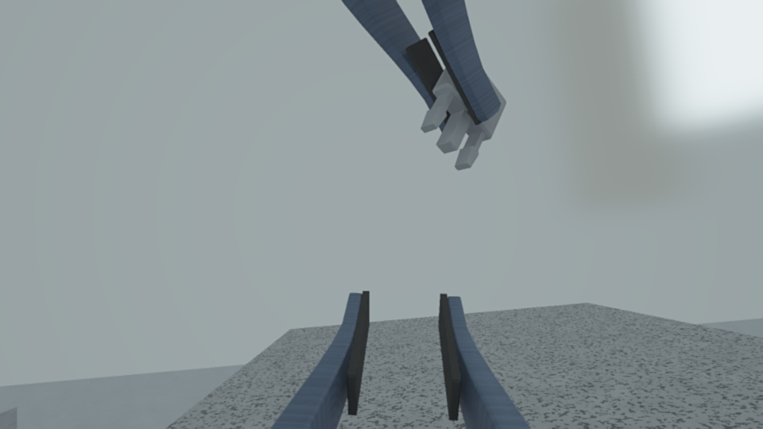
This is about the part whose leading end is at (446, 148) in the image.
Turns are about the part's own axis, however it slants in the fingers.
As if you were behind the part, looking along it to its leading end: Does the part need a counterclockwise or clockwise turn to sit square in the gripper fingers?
clockwise
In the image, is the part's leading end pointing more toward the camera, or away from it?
toward
